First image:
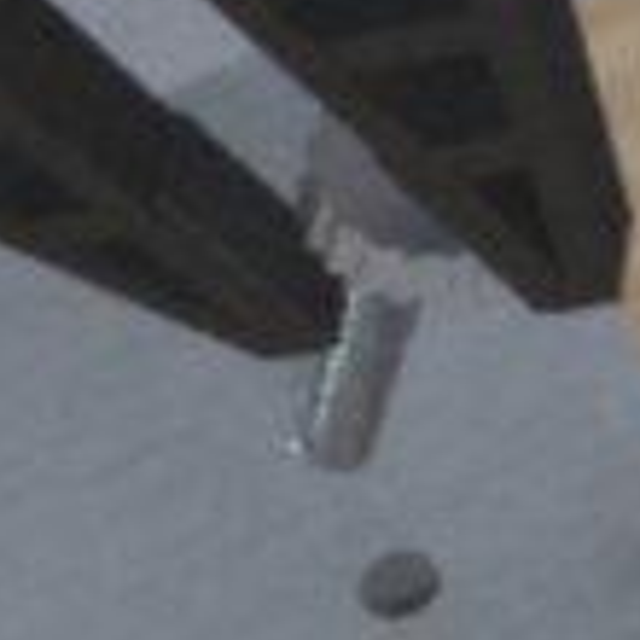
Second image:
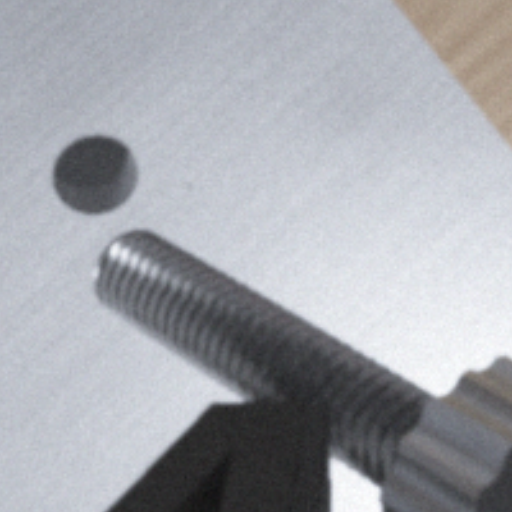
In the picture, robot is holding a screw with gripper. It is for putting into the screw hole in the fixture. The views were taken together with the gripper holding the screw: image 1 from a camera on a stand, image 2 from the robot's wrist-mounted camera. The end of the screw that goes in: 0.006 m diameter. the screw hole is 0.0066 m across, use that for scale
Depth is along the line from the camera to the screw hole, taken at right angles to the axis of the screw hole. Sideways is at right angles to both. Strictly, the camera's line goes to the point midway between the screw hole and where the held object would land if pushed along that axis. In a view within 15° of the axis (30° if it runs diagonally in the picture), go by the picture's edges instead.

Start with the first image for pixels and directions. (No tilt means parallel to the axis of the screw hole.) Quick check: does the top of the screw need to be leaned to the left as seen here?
Yes.

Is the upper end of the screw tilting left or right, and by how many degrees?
Right, 19 degrees

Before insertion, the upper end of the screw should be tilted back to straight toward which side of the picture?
Left

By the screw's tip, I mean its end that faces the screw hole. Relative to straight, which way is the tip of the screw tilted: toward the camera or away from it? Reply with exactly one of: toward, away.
away

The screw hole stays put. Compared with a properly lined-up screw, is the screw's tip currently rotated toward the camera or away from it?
The tip is rotated 16° away from the camera.
